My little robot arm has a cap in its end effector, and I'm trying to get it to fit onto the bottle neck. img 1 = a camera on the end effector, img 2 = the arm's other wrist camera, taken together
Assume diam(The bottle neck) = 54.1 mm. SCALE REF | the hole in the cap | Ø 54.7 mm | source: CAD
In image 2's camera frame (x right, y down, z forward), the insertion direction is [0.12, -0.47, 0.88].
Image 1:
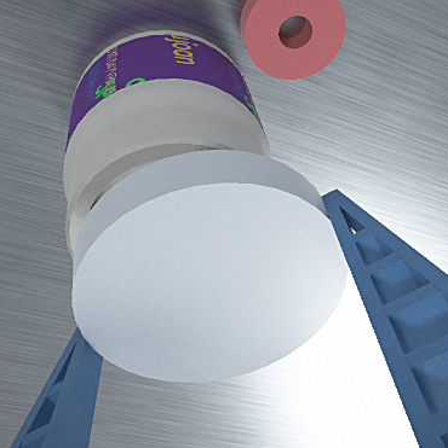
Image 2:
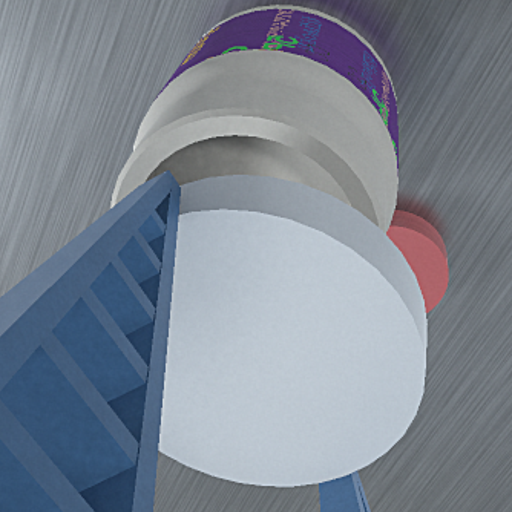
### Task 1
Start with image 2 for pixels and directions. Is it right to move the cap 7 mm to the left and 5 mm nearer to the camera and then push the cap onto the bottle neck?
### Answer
Not yet. Swing the cap's back end 3 degrees to the right and 3 degrees nearer to the camera, pivoting on its leading end. Then make that move, and guide it straight on.
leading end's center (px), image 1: (206, 257)
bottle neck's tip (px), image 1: (176, 233)
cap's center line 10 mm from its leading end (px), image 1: (213, 289)
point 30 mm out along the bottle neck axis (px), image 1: (185, 320)
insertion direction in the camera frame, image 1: [-0.14, -0.53, 0.84]
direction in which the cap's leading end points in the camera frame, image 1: [-0.17, -0.57, 0.80]
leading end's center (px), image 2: (260, 319)
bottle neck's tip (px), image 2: (244, 241)
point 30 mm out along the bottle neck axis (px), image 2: (214, 335)
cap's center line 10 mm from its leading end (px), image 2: (249, 355)
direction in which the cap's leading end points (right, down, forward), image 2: [0.17, -0.49, 0.85]
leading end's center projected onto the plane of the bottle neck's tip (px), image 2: (272, 269)
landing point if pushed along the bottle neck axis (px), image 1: (199, 213)
